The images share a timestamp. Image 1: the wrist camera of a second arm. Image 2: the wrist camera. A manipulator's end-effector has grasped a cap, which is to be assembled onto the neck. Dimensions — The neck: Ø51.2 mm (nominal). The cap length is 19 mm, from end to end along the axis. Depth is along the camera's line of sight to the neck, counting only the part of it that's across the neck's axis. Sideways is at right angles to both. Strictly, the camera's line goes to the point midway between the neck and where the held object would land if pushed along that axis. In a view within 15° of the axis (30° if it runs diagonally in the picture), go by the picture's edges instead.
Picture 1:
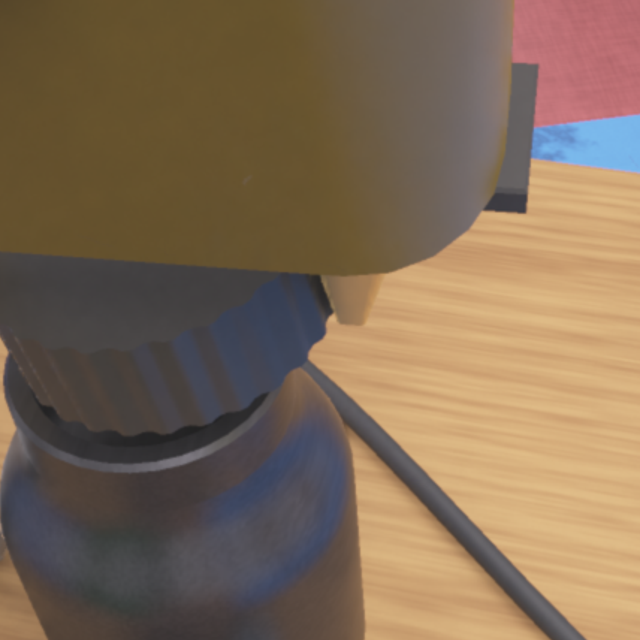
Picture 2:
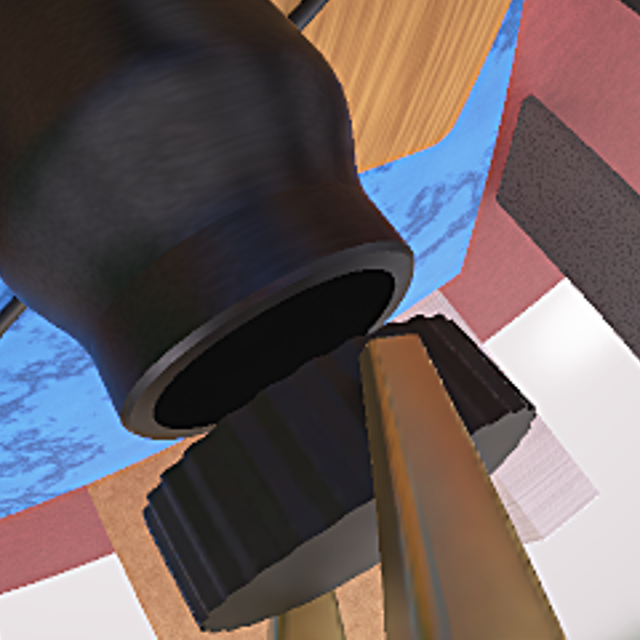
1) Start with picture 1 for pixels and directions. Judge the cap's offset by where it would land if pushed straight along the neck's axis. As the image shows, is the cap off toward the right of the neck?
Yes
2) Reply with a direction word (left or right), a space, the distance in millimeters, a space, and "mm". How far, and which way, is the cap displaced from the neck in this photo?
right 7 mm
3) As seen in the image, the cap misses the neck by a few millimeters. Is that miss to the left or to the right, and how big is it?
To the right, 7 mm
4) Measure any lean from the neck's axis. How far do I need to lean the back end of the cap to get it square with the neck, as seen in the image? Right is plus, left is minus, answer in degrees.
8°
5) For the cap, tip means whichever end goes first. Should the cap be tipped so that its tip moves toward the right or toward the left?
Its tip should move toward the left.
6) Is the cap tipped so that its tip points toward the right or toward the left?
Its tip points toward the right.
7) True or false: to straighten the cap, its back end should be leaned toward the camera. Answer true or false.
true
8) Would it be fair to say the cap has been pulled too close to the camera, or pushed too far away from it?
pulled
